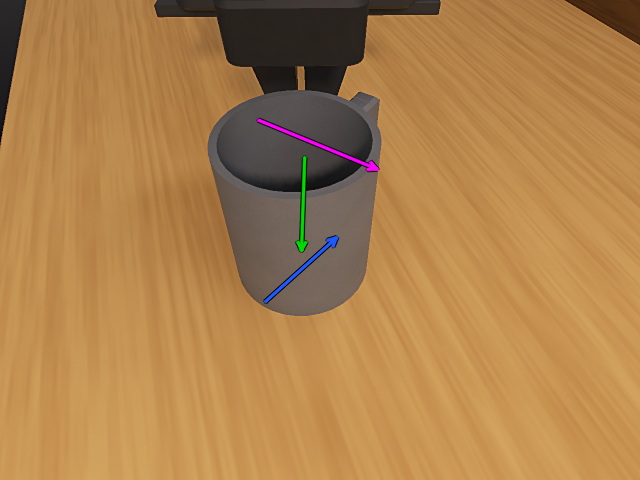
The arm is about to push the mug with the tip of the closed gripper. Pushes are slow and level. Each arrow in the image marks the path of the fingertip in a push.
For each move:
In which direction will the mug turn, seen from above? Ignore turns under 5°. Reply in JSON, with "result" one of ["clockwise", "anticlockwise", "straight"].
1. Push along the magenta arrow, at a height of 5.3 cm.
{"result": "clockwise"}
